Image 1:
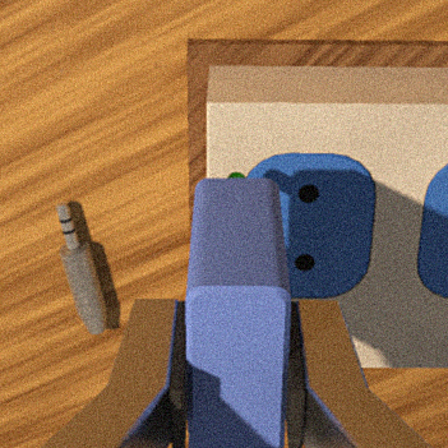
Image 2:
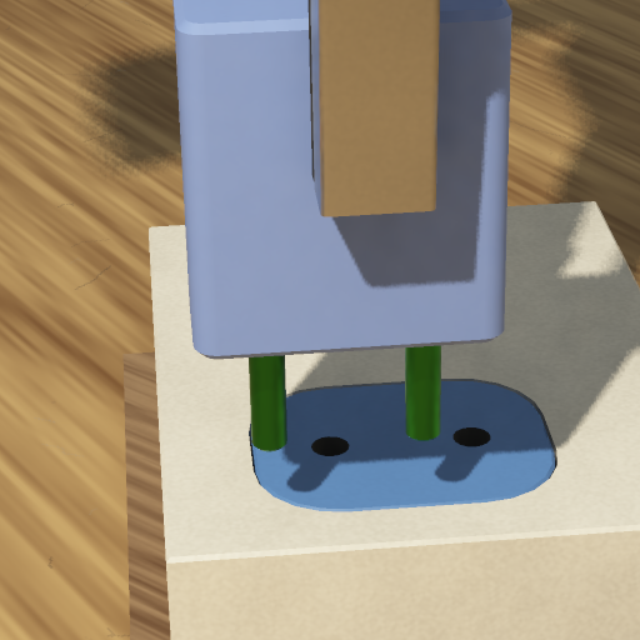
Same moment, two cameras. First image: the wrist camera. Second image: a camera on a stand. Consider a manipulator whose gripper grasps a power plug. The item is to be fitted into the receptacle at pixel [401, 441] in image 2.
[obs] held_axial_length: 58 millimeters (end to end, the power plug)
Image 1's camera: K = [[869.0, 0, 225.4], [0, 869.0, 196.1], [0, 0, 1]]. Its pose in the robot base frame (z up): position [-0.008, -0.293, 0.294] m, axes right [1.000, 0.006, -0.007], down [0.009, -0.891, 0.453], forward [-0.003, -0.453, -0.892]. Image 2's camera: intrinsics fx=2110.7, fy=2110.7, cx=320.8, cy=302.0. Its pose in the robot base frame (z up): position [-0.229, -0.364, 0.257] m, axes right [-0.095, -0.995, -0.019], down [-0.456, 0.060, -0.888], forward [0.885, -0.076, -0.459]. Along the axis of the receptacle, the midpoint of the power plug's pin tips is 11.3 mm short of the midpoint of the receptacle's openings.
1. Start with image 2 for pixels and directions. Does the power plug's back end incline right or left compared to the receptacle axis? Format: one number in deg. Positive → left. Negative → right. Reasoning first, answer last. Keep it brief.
Tip at (346,439)
20 mm back along its center line: (344,295)
If it were straight, that would be at (344,295)
The difference has a component of 0.0 px right
At about 8.41 px/mm, that's 0.0 / 8.41 = 0.0 mm
Its back end leans asin(0.0 / 20) = 0° that way
So: 0
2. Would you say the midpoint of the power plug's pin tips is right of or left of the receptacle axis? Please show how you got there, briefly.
Tip at (346,439), receptacle at (401,441)
Gap along the axis ≈ 11.3 mm
Pushed straight in, it lands at (347,516)
Its miss has a component of 54.0 px left
Scale that way ≈ 7.72 px/mm
Offset = 54.0 / 7.72 = 7.0 mm
So: left
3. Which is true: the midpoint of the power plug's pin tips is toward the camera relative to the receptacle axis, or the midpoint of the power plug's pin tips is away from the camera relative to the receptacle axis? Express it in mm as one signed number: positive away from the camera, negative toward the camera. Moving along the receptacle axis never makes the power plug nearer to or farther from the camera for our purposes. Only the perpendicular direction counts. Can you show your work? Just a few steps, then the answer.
Image 2: tip at (346,439), receptacle at (401,441)
Image 1: tip at (236,217), receptacle at (306,229)
Let g be the gap along the axis, d the offset away from image 2's camera, and s the offset to the right in image 2
s ≈ -7.0 mm
In image 2 it looks 0.3 mm out along the axis: 0.86 g + 0.52 d + 0.01 s = 0.3
In image 1 it looks -15.3 mm across the axis (right is positive): 0.96 d - 0.29 s = -15.3
Solving: g = 11.3 mm, d = -18.1 mm
So: -18.1
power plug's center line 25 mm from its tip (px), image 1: (236,277)
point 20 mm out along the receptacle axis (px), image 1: (313,273)
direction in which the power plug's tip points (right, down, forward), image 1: [0.01, -0.45, 0.89]
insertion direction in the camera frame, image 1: [0.01, -0.45, 0.89]
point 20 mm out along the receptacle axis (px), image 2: (400,308)
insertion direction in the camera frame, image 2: [0.02, 0.89, 0.46]
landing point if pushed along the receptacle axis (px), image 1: (235,195)
